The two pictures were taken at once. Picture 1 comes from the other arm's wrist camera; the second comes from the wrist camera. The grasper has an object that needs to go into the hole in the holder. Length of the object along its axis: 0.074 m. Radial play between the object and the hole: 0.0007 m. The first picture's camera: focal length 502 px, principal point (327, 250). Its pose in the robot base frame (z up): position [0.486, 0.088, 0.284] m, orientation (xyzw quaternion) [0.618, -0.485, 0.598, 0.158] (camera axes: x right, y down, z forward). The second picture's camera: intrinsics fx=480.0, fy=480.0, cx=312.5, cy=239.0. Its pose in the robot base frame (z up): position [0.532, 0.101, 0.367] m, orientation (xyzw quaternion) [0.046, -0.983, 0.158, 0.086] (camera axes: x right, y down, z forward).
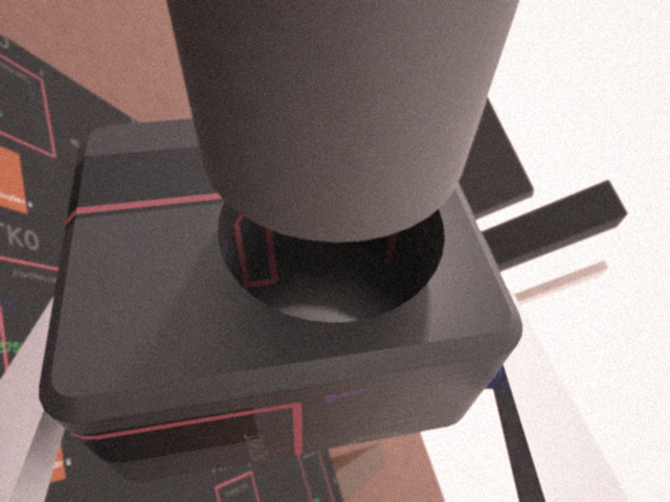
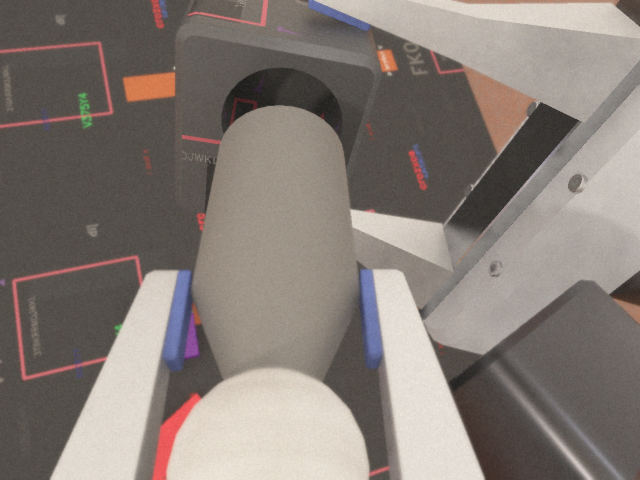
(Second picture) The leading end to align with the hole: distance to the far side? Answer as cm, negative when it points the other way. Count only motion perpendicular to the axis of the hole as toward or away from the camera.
-0.1
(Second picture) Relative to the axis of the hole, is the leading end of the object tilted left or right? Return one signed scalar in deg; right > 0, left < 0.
0
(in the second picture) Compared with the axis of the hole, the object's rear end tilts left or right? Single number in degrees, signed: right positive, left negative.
0
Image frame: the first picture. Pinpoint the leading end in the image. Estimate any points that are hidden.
(332, 143)
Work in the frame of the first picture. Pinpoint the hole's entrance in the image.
(331, 222)
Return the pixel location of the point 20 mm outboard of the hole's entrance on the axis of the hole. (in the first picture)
(341, 80)
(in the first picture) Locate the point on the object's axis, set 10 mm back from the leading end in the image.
(337, 53)
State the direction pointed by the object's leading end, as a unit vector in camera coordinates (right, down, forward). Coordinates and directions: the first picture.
[-0.03, 0.60, 0.80]
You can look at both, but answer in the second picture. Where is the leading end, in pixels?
(281, 160)
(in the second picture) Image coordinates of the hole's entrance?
(282, 125)
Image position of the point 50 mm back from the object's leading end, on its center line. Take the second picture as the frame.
(273, 376)
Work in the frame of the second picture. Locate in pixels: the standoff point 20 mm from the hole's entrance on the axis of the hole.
(280, 179)
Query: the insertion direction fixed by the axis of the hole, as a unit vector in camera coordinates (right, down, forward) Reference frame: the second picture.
[-0.03, -0.71, 0.71]
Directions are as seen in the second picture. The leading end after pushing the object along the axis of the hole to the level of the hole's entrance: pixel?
(282, 127)
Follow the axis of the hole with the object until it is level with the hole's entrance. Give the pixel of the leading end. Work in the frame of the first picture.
(328, 224)
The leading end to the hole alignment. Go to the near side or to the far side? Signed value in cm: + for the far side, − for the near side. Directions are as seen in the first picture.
0.0
